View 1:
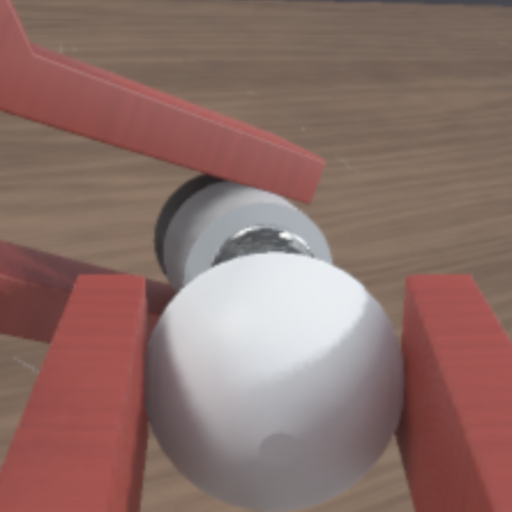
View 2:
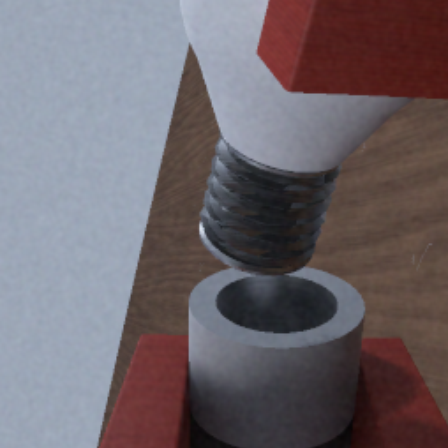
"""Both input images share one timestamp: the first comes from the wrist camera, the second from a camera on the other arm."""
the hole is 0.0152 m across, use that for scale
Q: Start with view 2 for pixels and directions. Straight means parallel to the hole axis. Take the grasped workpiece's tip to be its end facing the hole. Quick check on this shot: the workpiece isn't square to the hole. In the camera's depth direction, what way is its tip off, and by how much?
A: Away from the camera, 10.4°
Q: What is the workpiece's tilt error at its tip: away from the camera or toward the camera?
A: The tip is off by 10.4° away from the camera.
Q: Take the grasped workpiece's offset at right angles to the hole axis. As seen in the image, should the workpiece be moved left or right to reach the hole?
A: Right
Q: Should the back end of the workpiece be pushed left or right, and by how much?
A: Left, 11.1°
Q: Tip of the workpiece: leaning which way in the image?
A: Left
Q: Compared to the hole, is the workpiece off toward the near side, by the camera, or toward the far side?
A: Toward the near side, 3 mm.
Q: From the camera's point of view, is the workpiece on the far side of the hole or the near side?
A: The near side
